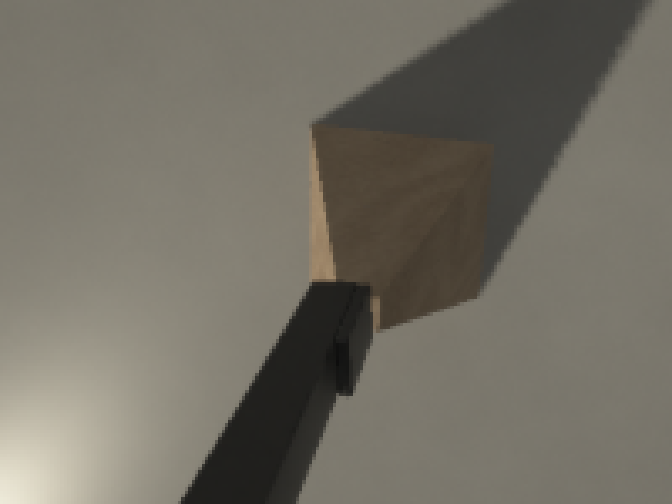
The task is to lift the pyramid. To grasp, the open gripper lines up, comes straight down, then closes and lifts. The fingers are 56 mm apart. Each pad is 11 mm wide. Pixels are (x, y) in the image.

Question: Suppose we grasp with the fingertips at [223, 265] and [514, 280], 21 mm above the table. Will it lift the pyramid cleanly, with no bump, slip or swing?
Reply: Yes.
